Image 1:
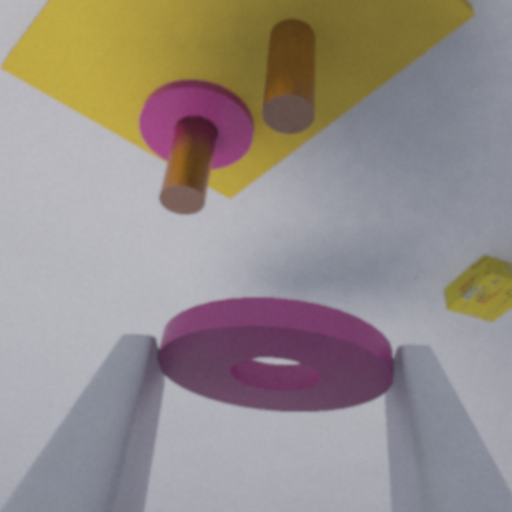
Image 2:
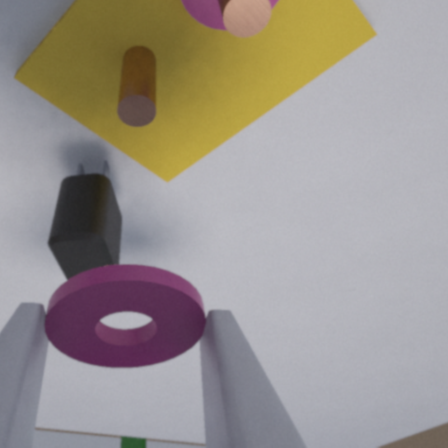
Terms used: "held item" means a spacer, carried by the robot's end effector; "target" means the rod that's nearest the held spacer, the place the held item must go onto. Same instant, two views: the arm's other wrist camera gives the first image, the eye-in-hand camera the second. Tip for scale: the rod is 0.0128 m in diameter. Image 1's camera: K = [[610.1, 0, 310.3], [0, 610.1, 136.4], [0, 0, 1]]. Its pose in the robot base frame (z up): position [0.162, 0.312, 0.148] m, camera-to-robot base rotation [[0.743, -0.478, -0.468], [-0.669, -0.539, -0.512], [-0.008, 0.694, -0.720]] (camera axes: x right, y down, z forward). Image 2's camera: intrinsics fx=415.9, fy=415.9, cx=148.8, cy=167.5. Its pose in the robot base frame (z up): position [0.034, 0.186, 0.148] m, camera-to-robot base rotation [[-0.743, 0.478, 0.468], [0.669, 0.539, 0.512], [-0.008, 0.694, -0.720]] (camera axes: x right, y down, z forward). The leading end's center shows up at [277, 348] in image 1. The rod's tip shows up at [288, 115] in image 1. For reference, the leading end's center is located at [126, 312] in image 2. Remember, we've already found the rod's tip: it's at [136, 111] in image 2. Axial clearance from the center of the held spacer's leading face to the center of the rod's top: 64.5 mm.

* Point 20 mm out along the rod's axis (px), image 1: [285, 176]
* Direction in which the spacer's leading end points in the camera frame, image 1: [0.06, -0.76, 0.65]
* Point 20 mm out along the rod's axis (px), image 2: [134, 152]
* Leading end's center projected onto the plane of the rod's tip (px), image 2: [135, 133]
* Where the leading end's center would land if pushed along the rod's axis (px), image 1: [290, 85]

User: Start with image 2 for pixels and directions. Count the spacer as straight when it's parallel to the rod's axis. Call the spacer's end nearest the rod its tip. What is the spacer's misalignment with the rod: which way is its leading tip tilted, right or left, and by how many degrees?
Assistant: Left, 2.7 degrees

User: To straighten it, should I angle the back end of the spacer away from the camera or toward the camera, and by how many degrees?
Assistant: Away from the camera, 5.5 degrees

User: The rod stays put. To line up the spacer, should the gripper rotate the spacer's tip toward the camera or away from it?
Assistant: Rotate the tip 5.5° toward the camera.

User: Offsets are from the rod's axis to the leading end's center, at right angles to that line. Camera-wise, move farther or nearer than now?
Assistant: Nearer

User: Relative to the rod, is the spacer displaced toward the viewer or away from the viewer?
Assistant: Away from the viewer

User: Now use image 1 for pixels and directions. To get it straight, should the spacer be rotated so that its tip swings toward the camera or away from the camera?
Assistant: Away from the camera

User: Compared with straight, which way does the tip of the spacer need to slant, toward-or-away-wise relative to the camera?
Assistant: Away from the camera
